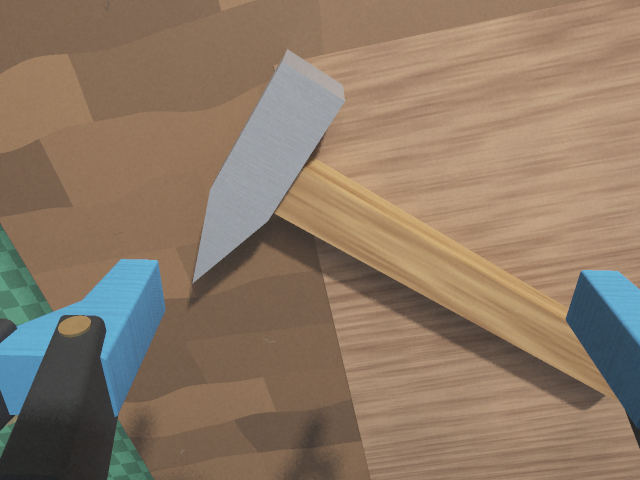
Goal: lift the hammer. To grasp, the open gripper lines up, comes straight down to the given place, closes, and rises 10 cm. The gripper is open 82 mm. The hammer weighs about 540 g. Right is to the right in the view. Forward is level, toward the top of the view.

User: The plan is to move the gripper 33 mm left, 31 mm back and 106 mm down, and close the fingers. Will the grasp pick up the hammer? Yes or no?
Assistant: No

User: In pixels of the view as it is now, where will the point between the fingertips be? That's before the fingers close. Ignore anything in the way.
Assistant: (264, 204)

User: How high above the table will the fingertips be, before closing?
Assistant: 31 mm

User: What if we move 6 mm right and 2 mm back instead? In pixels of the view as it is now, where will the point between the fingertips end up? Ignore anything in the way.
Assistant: (395, 300)

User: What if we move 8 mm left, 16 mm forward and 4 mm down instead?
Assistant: (326, 210)

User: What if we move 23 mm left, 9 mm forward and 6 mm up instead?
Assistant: (244, 266)
